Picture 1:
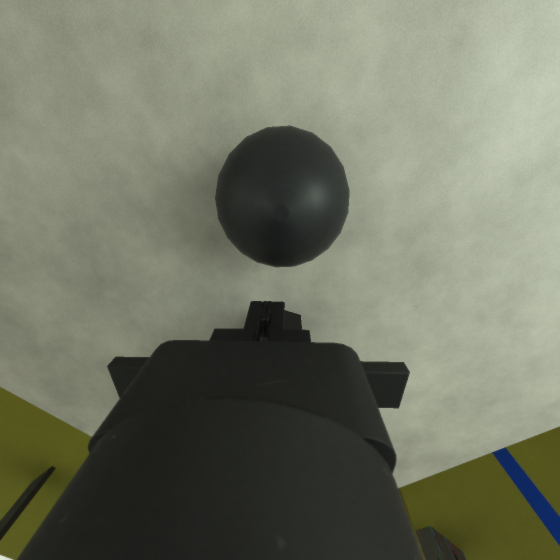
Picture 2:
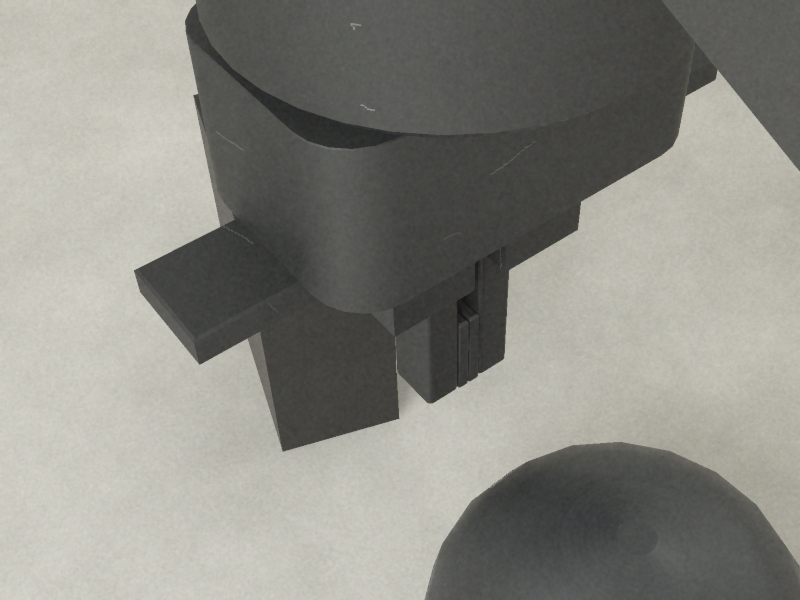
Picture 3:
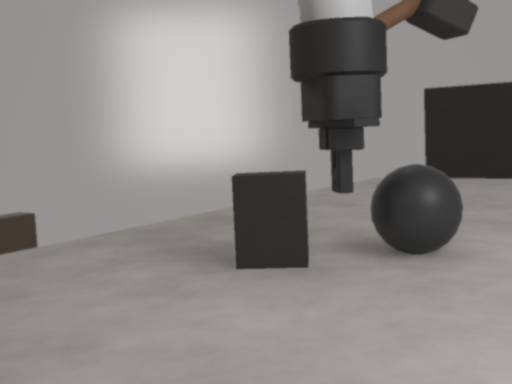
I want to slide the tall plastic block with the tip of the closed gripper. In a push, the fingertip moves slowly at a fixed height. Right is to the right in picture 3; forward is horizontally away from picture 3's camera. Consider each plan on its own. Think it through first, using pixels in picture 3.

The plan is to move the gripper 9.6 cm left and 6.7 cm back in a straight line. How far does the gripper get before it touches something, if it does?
Path of the gripper's tip: (342, 192) to (215, 208)
Height above the table: 5.2 cm to 5.2 cm
After 2.7 cm, a finger hits the tall plastic block at (305, 170).
Answer: About 2.7 cm

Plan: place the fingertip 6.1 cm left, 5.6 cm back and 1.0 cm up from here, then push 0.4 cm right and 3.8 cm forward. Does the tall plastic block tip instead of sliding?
Center of mass: (271, 219)
Path: (265, 190) to (270, 185)
The push is 6.2 cm up, and the edge of the base is 1.5 cm past the center of mass.
Tipping takes table friction over about 0.2, and most tables have more.
Answer: Yes.
